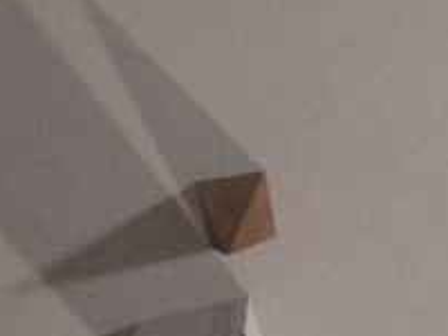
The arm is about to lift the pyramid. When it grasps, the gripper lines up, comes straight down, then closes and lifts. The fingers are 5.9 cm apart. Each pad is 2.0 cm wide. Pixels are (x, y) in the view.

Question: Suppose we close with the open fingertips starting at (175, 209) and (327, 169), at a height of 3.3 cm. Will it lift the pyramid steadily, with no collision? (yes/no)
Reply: no
